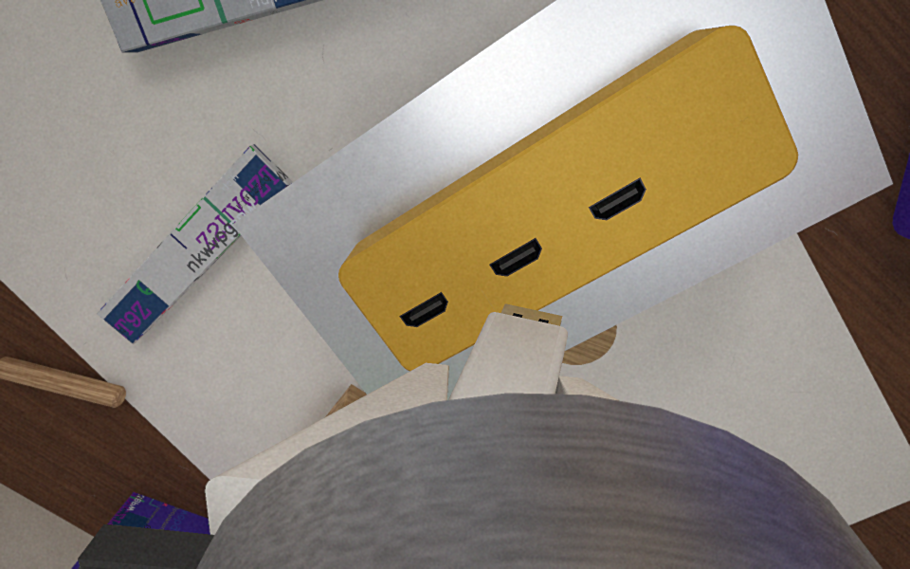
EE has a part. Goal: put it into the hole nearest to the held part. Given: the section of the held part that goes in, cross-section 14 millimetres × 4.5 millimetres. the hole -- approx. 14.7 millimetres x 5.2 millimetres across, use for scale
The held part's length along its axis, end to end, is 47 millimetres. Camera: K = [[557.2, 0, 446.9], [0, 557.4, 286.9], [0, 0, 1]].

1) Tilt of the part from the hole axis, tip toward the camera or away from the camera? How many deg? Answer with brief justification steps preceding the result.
Tip at x=532, y=317
20 mm back along its center line: x=516, y=364
If it were straight, that would be at x=539, y=357
The difference has a component of 5.0 px away from the camera
At about 4.17 px/mm, that's 5.0 / 4.17 = 1.2 mm
Its back end leans asin(1.2 / 20) = 3° that way, so its tip points toward the camera
Answer: toward, 3°
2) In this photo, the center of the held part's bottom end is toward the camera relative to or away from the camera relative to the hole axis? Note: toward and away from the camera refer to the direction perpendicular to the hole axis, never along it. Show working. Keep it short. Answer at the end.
Tip at x=532, y=317, hole at x=517, y=259
Gap along the axis ≈ 30.2 mm
Pushed straight in, it lands at x=524, y=273
Its miss has a component of 14.5 px away from the camera
Scale that way ≈ 3.22 px/mm
Offset = 14.5 / 3.22 = 4.5 mm
Answer: away
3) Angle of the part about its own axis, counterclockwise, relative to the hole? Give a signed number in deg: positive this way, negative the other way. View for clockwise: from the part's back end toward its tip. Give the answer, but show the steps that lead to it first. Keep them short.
Across its tip, its midline runs from x=504, y=310 to x=561, y=323
Matched to the hole, that would run from x=508, y=326 to x=558, y=306
So it's rolled about 38° clockwise
Answer: -38
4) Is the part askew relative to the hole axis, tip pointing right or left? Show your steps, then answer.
Tip at x=532, y=317
20 mm back along its center line: x=516, y=364
If it were straight, that would be at x=539, y=357
The difference has a component of 24.5 px left
At about 4.78 px/mm, that's 24.5 / 4.78 = 5.1 mm
Its back end leans asin(5.1 / 20) = 15° that way, so its tip points right
Answer: right
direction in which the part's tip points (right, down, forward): [0.30, -0.46, 0.84]
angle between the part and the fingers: 16°
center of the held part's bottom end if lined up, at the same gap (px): x=523, y=301
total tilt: 15°
